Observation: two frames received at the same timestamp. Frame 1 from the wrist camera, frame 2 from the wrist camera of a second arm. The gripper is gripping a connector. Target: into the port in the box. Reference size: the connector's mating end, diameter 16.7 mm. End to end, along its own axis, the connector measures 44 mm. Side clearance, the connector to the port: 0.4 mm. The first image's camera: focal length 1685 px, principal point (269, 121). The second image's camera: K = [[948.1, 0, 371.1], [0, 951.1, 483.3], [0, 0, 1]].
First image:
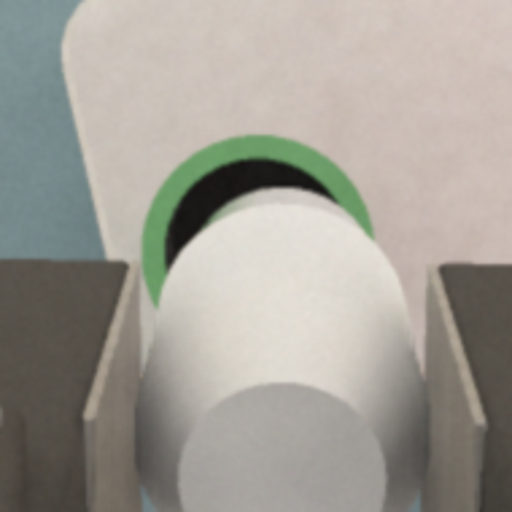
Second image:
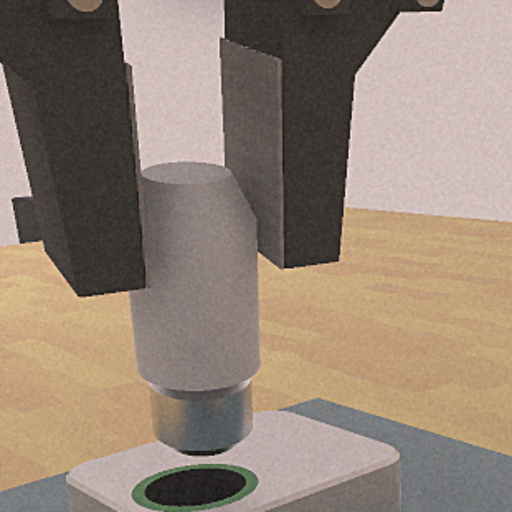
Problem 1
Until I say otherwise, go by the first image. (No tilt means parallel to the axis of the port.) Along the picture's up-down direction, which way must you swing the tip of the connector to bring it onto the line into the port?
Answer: Downward
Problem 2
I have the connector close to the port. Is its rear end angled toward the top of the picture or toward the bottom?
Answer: Bottom
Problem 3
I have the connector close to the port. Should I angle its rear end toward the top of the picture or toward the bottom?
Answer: Top
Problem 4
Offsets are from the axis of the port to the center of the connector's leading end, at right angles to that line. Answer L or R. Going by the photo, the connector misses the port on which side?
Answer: R
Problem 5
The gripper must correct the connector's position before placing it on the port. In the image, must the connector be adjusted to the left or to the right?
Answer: To the left
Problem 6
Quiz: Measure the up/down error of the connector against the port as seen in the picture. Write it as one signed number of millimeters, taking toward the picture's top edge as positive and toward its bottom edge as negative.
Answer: -1.1 mm
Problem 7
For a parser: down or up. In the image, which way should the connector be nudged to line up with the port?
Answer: up
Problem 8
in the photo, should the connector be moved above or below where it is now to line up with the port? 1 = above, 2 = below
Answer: 1
